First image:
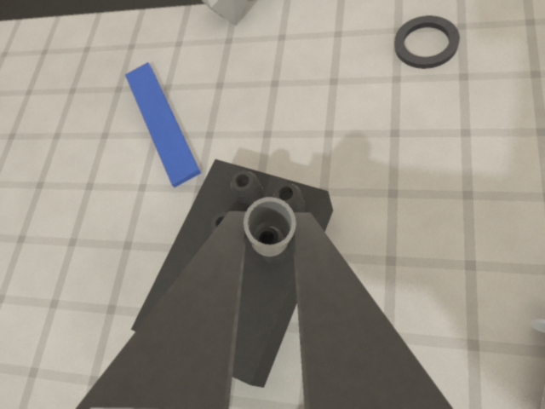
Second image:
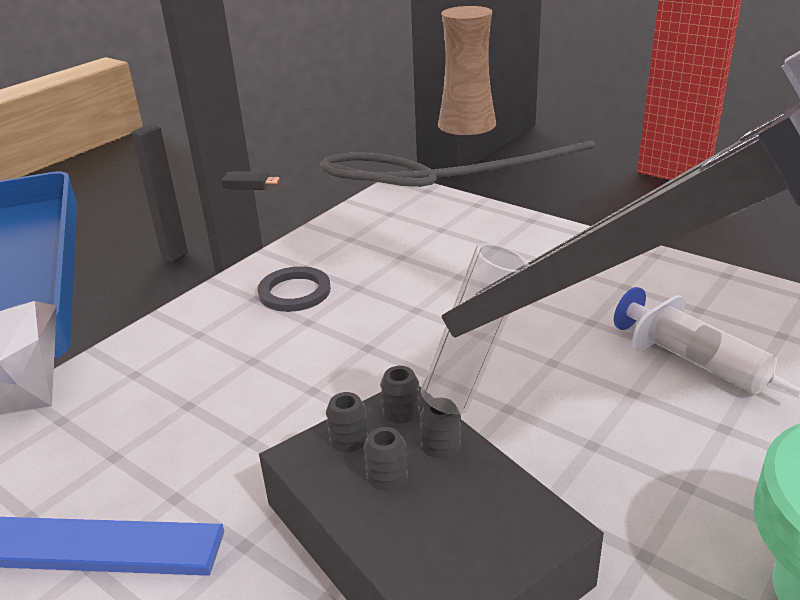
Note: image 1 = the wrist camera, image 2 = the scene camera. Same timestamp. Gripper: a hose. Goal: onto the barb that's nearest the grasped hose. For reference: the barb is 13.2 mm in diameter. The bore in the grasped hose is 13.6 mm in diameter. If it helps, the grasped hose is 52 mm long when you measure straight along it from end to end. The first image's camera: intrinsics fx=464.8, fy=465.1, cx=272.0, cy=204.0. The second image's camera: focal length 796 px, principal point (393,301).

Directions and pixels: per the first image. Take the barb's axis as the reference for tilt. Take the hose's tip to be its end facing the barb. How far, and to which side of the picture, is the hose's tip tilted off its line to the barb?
13° to the left
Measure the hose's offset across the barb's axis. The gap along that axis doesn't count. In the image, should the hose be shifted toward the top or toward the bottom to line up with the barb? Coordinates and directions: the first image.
Toward the top
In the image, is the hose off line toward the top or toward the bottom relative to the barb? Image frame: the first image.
Toward the bottom
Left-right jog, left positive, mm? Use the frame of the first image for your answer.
2.0 mm
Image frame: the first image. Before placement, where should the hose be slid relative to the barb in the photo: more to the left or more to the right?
It should be slid more to the left.
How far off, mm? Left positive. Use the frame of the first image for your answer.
-2.0 mm
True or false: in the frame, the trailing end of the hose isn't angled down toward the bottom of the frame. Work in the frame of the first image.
False
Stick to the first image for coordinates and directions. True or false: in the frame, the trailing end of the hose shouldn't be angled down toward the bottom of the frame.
True
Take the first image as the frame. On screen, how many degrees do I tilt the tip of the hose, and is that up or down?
15°, down
